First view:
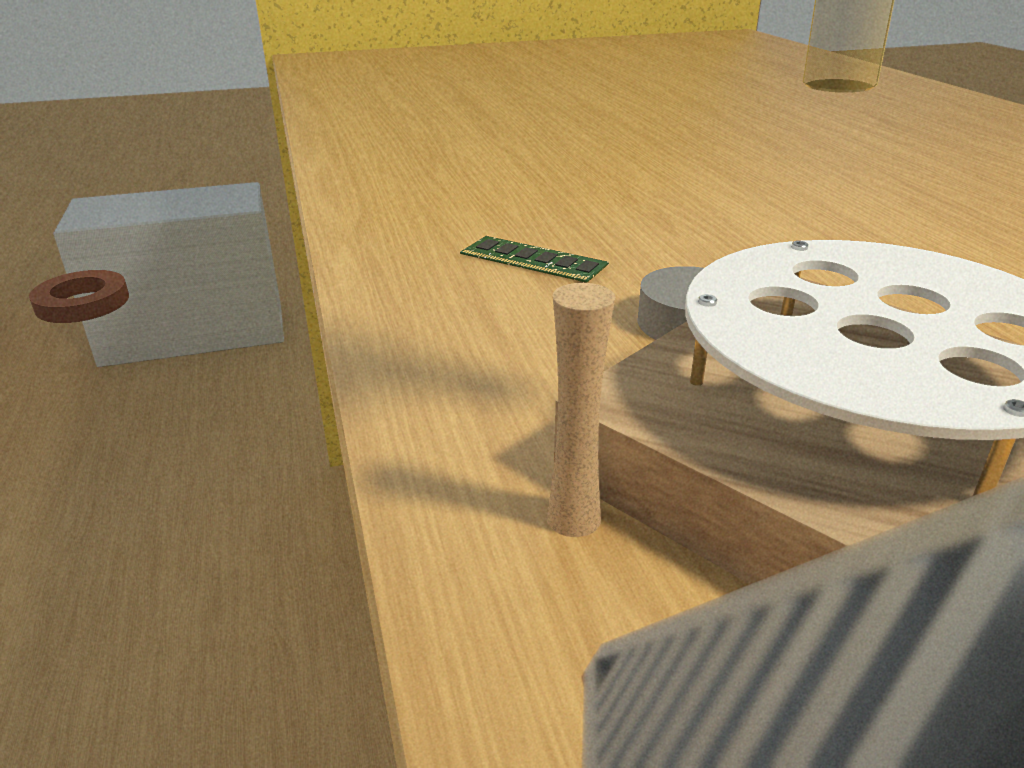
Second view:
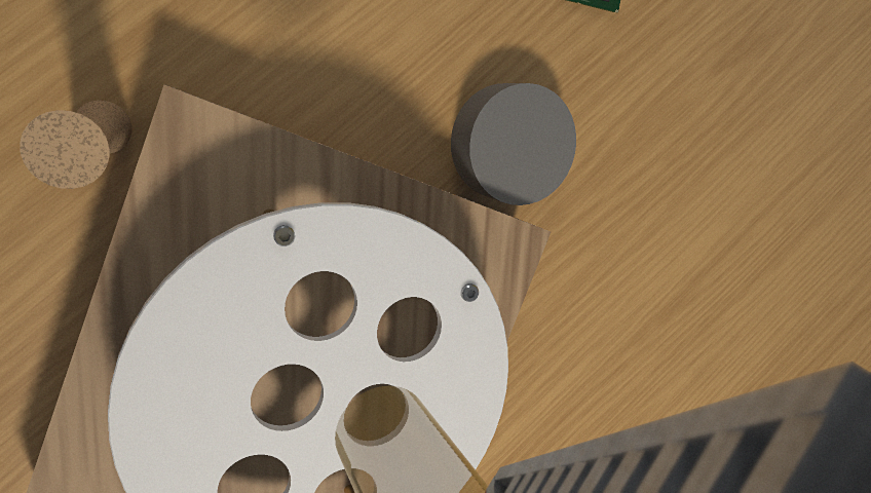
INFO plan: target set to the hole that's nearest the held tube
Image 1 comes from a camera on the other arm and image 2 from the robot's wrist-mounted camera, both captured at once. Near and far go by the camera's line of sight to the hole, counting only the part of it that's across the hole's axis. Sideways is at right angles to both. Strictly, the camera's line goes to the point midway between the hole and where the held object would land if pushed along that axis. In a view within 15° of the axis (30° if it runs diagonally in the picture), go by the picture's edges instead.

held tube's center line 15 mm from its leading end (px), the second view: (401, 462)

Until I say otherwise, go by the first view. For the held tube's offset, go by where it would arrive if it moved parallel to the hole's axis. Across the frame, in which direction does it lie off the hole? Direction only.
right

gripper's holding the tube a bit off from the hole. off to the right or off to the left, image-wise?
to the right
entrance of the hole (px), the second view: (321, 306)
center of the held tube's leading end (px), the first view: (839, 85)
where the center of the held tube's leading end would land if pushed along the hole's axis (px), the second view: (315, 319)
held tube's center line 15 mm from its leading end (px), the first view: (848, 33)
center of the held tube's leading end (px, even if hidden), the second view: (381, 428)
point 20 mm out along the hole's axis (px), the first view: (793, 249)
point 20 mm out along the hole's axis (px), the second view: (335, 326)
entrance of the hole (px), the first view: (783, 300)

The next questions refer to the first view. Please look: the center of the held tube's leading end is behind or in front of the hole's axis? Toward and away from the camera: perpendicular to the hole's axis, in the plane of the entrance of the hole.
in front
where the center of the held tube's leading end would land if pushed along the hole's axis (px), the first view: (794, 305)
